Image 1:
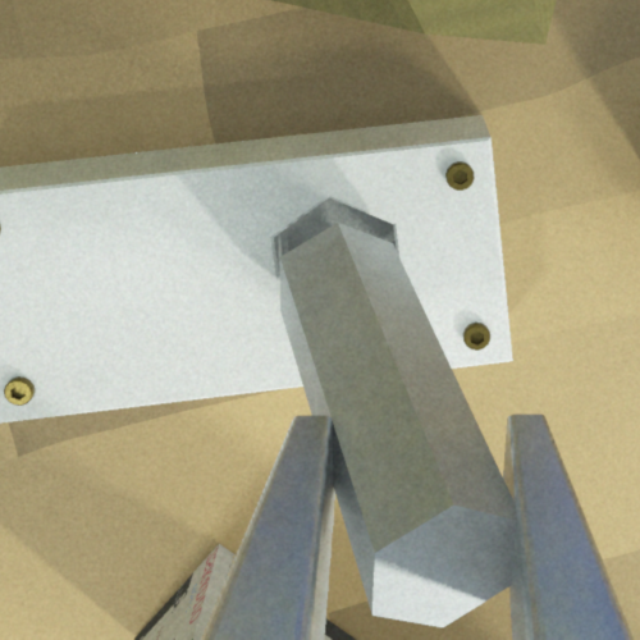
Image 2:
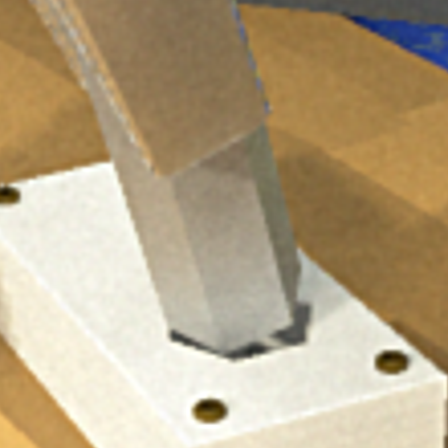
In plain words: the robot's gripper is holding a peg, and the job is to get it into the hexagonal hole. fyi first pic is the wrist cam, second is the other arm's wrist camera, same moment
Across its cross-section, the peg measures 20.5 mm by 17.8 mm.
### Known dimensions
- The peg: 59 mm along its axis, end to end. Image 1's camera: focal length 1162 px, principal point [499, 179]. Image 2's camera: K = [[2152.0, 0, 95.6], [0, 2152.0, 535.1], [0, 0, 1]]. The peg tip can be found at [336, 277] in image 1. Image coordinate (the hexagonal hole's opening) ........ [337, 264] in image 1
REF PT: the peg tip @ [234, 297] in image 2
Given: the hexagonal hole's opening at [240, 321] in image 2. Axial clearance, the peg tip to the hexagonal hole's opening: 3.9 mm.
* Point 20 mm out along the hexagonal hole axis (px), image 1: [330, 308]
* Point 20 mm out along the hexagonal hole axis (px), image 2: [239, 190]
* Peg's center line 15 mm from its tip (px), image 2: [213, 224]
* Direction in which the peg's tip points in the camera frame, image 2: [0.24, 0.57, 0.79]
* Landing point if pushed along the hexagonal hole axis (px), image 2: [234, 322]
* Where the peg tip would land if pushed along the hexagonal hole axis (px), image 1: [338, 269]

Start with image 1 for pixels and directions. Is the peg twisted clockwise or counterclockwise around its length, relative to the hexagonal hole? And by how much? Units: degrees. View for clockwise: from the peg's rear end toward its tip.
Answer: 7° clockwise

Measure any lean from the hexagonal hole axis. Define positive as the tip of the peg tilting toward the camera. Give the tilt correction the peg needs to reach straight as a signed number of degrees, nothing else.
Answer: -15

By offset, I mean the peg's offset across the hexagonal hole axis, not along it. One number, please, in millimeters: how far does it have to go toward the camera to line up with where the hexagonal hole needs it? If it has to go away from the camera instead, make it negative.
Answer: +1 mm

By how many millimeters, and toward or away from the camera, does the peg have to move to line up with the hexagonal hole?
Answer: 1 mm toward the camera.

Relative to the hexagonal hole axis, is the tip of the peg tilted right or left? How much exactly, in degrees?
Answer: 17° left

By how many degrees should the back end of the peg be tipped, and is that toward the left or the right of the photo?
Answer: 17°, toward the left.
